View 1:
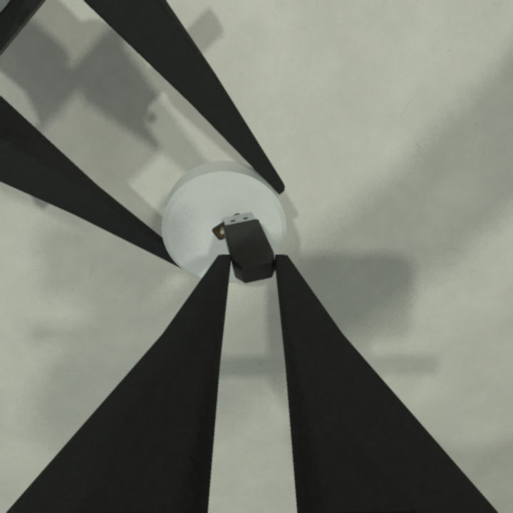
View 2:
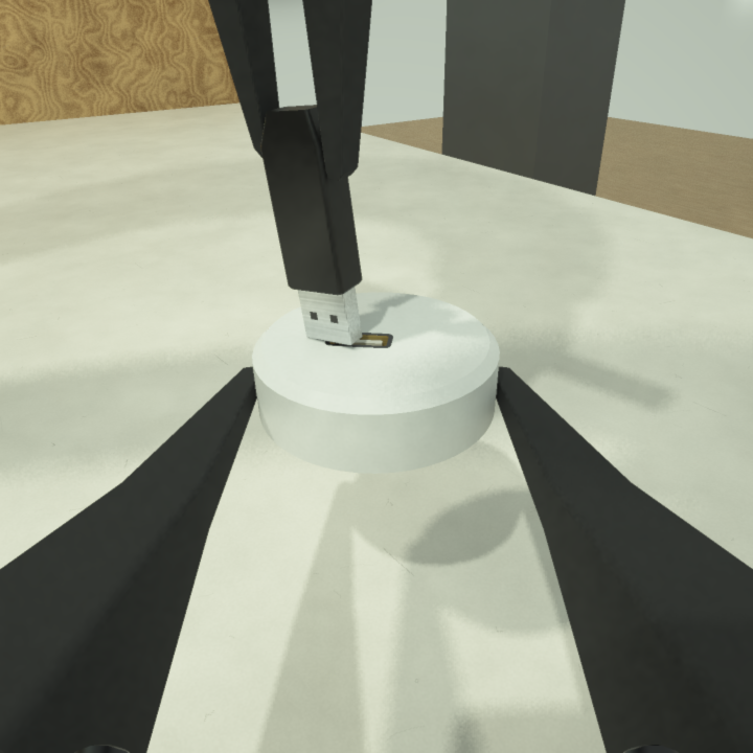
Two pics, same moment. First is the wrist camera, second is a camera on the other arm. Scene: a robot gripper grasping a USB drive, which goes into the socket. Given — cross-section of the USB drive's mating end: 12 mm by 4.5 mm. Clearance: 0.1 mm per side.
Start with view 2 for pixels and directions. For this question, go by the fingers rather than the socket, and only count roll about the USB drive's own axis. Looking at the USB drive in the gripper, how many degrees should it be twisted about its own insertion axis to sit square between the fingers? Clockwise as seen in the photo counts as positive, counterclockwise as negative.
9°

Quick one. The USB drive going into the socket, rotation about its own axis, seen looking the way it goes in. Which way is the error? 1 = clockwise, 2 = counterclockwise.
1

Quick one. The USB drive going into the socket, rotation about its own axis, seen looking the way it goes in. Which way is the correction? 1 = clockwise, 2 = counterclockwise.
2

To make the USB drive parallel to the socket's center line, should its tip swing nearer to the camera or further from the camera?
further

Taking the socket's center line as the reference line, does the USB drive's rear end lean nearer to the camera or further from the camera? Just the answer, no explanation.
further

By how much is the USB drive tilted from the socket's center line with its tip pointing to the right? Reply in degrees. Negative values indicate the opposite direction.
6
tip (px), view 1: [238, 219]
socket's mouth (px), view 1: [229, 226]
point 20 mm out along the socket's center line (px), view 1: [230, 249]
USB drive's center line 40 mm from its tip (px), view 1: [254, 264]
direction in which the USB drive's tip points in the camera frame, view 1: [-0.17, -0.45, 0.87]
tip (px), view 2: [334, 337]
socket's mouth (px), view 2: [359, 339]
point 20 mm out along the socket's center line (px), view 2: [356, 250]
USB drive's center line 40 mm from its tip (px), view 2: [301, 143]
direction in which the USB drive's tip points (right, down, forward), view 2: [0.12, 0.87, 0.48]
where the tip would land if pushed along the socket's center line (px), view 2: [334, 340]
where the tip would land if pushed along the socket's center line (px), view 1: [238, 218]
